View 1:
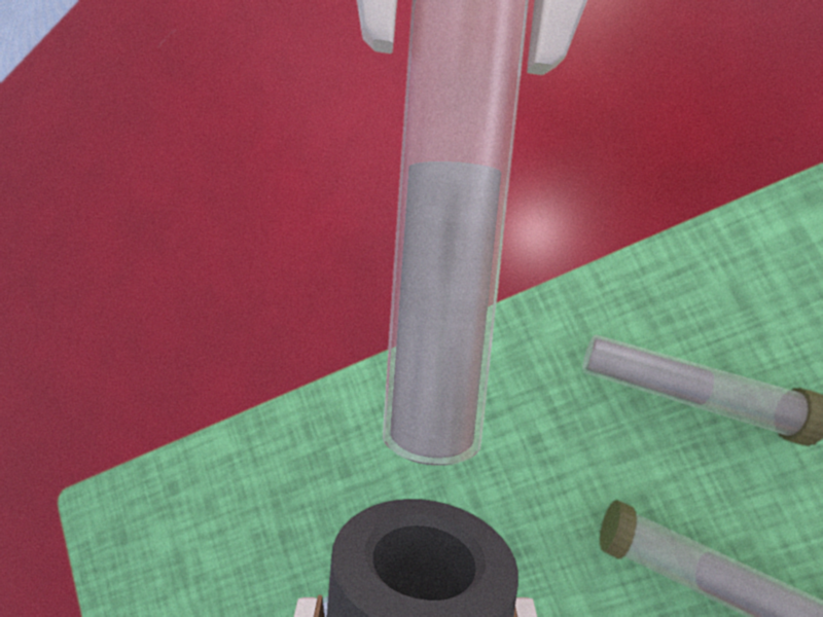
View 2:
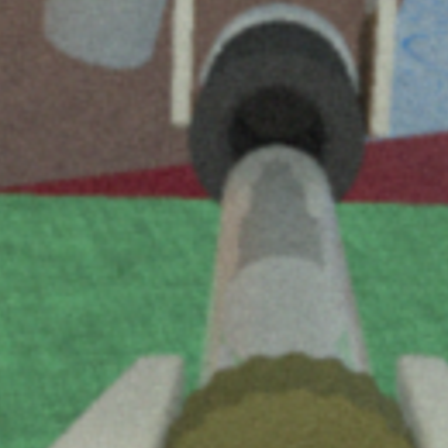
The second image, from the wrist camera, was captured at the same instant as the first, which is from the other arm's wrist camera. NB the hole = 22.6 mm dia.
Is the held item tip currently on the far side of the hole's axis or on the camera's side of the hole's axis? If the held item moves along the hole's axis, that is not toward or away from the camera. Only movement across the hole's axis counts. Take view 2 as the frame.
far side

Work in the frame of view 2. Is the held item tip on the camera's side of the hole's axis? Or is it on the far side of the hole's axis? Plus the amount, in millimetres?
far side, 5 mm

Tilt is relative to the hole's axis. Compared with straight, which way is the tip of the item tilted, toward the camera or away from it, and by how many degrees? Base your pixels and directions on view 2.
Away from the camera, 2°

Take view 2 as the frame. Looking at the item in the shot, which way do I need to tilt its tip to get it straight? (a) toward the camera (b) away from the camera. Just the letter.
a

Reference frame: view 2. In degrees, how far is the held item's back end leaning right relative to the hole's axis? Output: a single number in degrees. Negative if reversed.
+1

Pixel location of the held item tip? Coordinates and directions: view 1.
[431, 442]

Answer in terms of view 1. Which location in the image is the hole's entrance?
[425, 551]

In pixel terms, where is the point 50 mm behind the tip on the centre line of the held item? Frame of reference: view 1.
[450, 215]

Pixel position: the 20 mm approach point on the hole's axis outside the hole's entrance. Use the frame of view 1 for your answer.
[434, 465]

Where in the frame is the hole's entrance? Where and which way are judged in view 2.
[276, 143]

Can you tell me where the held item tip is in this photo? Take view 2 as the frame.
[277, 198]

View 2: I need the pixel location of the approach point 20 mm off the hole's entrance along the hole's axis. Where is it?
[275, 169]

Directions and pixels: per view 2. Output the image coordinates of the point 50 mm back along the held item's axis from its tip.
[281, 291]

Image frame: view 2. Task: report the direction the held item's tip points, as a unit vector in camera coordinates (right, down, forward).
[-0.03, -0.40, 0.92]

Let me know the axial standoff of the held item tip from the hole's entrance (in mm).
23 mm

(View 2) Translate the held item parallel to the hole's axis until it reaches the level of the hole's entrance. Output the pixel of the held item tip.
[278, 166]

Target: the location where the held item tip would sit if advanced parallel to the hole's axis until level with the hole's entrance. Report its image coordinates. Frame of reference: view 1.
[421, 534]

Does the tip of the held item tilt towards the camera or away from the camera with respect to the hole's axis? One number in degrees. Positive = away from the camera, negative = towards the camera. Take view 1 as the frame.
+2

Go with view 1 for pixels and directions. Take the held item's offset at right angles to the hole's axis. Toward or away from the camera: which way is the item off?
Away from the camera

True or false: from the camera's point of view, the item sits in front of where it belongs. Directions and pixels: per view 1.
False
